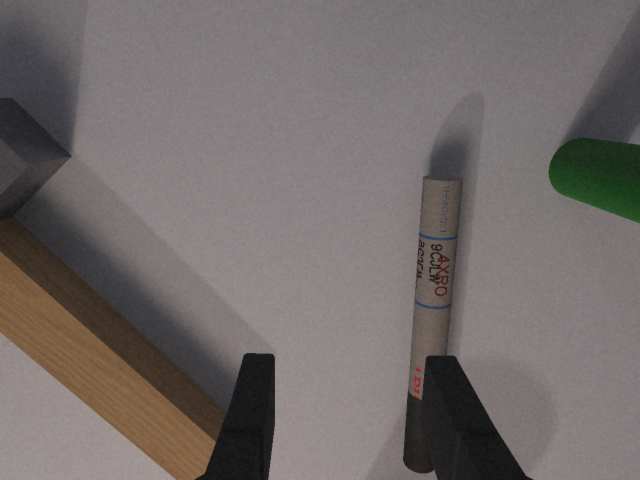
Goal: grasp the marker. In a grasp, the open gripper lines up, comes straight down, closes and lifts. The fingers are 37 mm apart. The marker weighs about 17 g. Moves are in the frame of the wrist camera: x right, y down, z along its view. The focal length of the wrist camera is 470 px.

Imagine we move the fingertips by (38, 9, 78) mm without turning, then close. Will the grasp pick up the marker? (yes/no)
no
